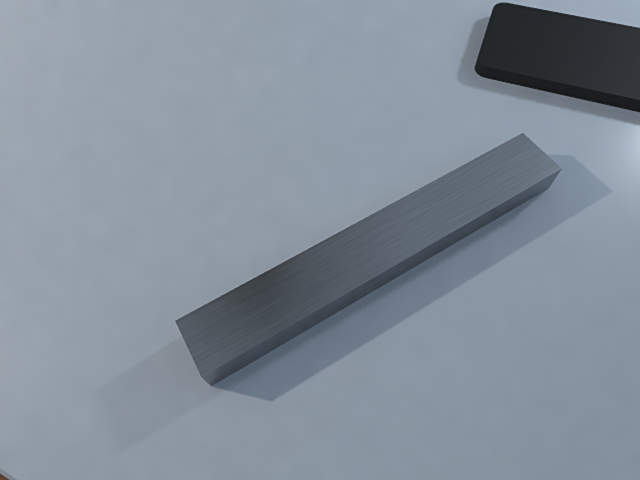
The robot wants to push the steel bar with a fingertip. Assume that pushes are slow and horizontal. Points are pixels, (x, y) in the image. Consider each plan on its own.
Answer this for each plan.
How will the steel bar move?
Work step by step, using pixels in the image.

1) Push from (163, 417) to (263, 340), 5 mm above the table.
Center of mass: (381, 247)
The line of the push goes through the center of mass.
That leaves almost no lever to turn it.
Answer: It slides along with almost no turn.

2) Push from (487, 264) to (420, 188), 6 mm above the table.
Center of mass: (381, 247)
Looking along the push, its line passes 41 mm right of the center of mass.
Pushing on the right turns it counterclockwise.
Answer: It slides, and turns counterclockwise by about 25° (seen from above).

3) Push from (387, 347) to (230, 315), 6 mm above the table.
Center of mass: (381, 247)
Looking along the push, its line passes 50 mm left of the center of mass.
Pushing on the left turns it clockwise.
Answer: It slides, and turns clockwise by about 15° (seen from above).

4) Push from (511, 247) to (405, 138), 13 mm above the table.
Center of mass: (381, 247)
Looking along the push, its line passes 52 mm right of the center of mass.
Pushing on the right turns it counterclockwise.
Answer: It slides, and turns counterclockwise by about 35° (seen from above).

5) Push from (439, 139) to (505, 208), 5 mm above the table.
Center of mass: (381, 247)
Looking along the push, its line passes 71 mm left of the center of mass.
Pushing on the left turns it clockwise.
Answer: It slides, and turns clockwise by about 15° (seen from above).

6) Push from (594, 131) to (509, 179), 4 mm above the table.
Center of mass: (381, 247)
The line of the push goes through the center of mass.
That leaves almost no lever to turn it.
Answer: It slides along with almost no turn.
